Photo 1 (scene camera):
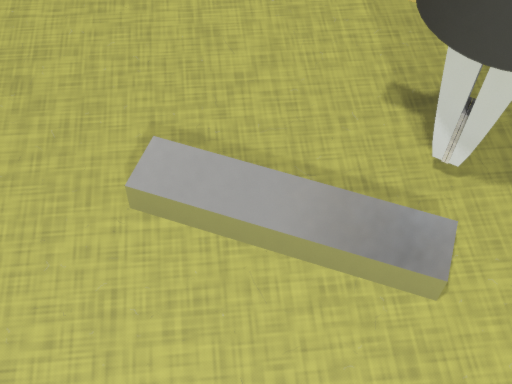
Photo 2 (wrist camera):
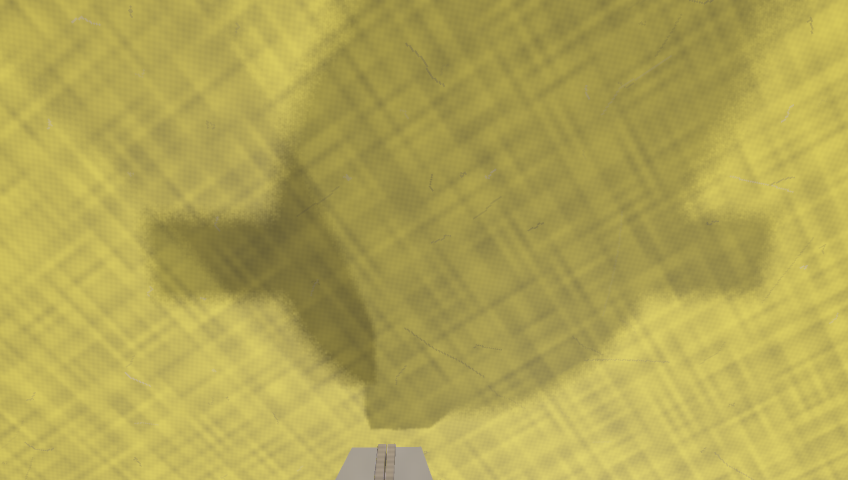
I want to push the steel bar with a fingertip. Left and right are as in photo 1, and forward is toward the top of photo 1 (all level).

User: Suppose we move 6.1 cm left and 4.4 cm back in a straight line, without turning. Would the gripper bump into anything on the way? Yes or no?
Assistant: Yes
